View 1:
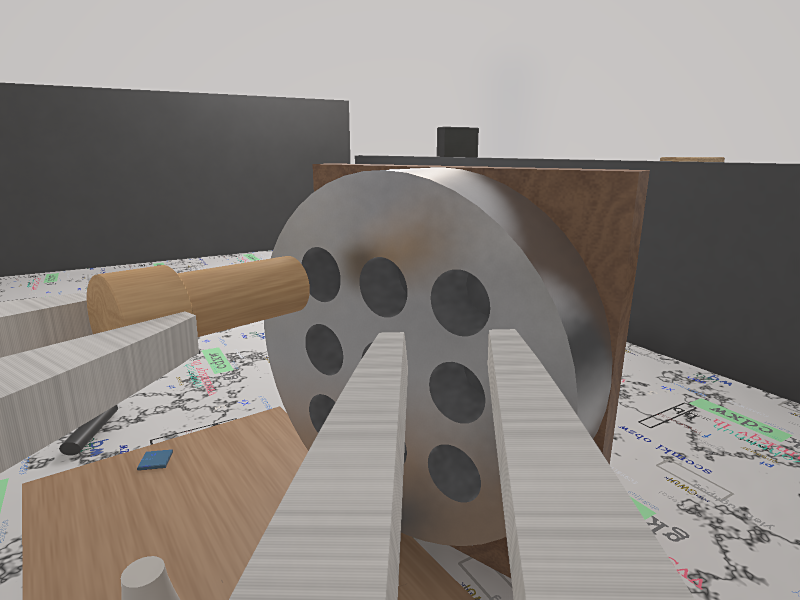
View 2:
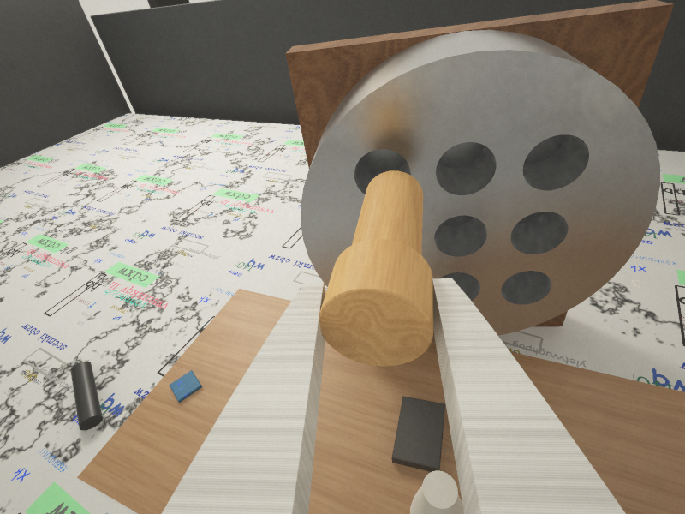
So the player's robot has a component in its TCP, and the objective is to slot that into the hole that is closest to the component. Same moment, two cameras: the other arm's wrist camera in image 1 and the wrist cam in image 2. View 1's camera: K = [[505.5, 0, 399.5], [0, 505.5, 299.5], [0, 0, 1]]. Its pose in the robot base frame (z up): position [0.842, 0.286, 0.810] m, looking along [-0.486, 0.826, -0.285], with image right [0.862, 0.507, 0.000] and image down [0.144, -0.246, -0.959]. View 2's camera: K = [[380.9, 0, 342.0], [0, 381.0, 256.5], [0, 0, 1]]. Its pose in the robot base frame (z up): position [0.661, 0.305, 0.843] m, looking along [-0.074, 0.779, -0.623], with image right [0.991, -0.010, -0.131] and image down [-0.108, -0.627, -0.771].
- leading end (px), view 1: [291, 283]
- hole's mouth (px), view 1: [320, 274]
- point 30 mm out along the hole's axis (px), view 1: [275, 286]
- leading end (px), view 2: [394, 197]
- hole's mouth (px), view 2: [382, 175]
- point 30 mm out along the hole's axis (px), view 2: [380, 205]
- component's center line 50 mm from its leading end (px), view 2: [384, 262]
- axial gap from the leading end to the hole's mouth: 25 mm
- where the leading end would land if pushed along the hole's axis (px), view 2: [394, 172]
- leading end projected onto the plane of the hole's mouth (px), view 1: [328, 274]

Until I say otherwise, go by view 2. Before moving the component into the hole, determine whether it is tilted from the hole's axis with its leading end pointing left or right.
right

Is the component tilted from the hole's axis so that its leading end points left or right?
right

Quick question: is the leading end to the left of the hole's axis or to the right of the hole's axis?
right

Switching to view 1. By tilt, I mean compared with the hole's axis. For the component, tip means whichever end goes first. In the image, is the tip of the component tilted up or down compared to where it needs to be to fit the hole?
down
